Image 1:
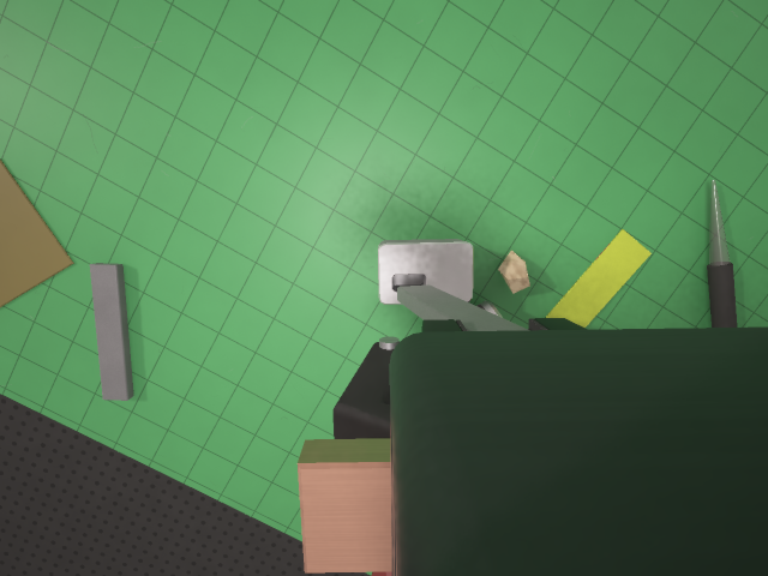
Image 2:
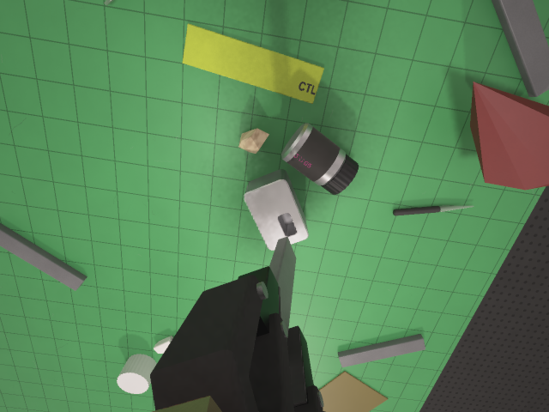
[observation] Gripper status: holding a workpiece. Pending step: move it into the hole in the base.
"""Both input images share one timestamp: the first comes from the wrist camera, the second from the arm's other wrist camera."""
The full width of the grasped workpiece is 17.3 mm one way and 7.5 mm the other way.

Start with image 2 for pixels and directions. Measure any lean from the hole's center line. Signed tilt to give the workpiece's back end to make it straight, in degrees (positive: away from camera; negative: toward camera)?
+11.4°

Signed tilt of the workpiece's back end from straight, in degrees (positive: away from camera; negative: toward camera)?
-11.4°

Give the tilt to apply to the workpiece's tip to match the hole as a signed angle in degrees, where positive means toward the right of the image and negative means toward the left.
-5.0°

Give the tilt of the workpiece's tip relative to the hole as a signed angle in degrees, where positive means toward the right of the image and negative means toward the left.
+5.0°

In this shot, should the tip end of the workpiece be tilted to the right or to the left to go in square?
It should be tilted to the left.

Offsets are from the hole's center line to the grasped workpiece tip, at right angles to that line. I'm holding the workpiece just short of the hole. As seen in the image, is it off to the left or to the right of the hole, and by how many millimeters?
To the left, 1.1 mm

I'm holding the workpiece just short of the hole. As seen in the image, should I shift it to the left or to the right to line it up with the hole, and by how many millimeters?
To the right, 1.1 mm
